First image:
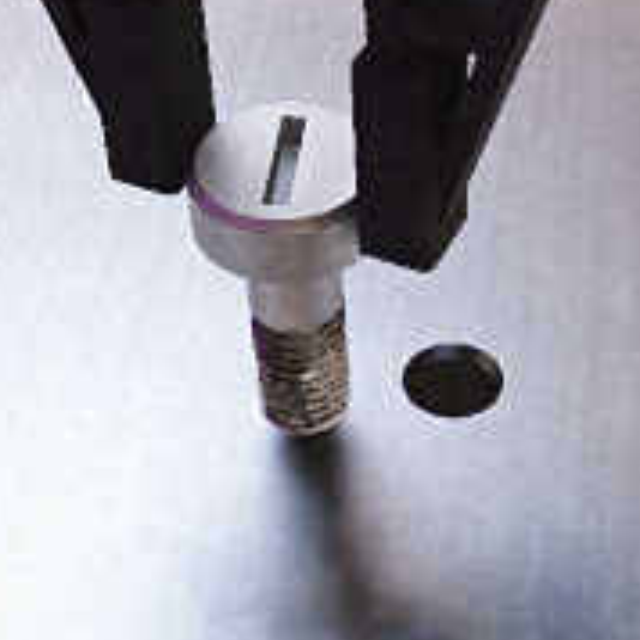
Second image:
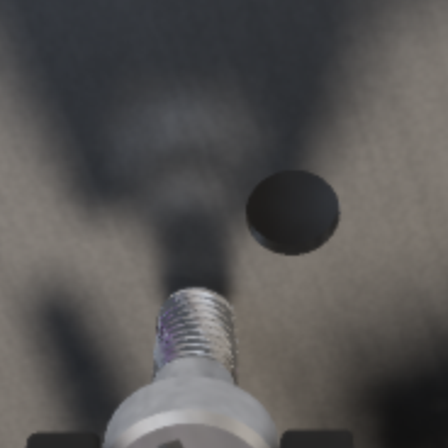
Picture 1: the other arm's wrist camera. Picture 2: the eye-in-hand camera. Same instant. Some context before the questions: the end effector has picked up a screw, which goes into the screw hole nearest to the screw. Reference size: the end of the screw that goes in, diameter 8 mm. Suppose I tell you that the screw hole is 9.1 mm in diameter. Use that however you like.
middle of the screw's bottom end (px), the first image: x=304, y=401
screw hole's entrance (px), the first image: x=452, y=379
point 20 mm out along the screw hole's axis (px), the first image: x=457, y=214
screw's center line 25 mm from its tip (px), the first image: x=286, y=179
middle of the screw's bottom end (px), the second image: x=196, y=321
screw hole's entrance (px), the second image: x=292, y=213
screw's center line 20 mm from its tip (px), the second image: x=192, y=440
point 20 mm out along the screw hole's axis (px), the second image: x=305, y=323
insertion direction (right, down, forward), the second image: [-0.05, -0.60, 0.79]
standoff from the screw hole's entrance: 3.0 mm
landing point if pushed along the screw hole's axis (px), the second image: x=196, y=305
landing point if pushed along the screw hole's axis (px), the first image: x=306, y=424

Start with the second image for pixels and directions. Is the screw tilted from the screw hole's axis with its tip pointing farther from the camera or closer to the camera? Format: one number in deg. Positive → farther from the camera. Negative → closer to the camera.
0

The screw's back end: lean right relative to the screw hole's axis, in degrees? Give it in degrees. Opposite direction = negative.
-1

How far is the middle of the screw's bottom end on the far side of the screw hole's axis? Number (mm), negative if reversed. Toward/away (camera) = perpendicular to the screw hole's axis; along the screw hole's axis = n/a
+9.6

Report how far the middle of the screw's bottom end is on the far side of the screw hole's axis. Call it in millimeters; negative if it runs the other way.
+9.6

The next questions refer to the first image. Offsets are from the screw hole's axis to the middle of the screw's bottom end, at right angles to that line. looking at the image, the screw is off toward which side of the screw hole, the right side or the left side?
the left side

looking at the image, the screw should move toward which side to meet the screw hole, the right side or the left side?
the right side
